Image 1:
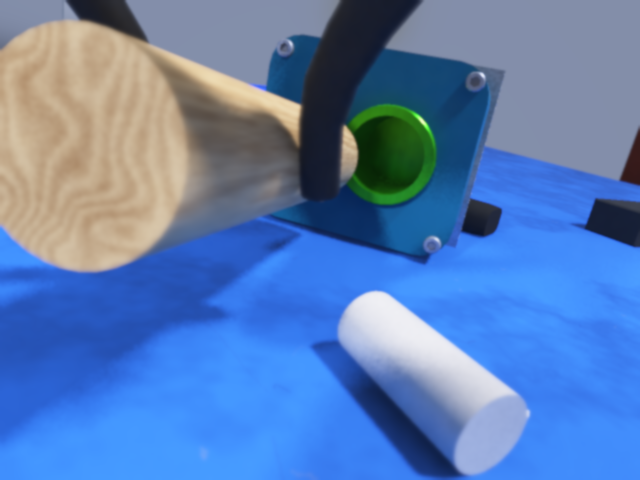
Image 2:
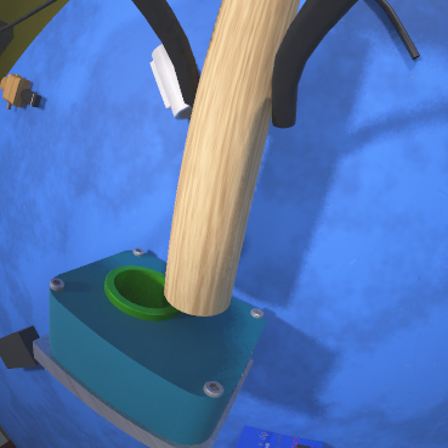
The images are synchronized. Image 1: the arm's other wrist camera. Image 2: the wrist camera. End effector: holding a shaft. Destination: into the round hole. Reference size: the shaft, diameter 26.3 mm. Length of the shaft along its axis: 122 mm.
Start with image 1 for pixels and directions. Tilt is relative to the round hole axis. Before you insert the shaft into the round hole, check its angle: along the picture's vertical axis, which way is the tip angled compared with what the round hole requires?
Down
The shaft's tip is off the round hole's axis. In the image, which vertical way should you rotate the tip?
Up
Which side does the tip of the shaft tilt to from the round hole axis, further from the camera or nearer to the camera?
Further
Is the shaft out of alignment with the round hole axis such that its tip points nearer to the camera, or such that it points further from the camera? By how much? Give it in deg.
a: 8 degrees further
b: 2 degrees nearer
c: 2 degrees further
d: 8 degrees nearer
a
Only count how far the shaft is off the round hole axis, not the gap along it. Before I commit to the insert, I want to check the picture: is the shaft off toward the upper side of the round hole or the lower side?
It's off toward the upper side in the picture.
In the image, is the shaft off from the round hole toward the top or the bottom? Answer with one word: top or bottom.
top
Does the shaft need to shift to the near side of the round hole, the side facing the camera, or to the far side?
near
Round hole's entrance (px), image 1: (384, 156)
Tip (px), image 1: (319, 155)
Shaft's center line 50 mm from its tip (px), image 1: (275, 154)
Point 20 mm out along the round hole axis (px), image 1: (370, 160)
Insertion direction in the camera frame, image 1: [0.33, -0.23, 0.92]
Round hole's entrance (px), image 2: (145, 287)
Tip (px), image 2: (197, 295)
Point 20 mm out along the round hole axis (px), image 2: (155, 246)
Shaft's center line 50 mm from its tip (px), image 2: (219, 173)
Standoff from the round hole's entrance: 6.9 mm
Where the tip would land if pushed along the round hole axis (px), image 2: (193, 308)
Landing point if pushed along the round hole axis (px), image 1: (325, 154)
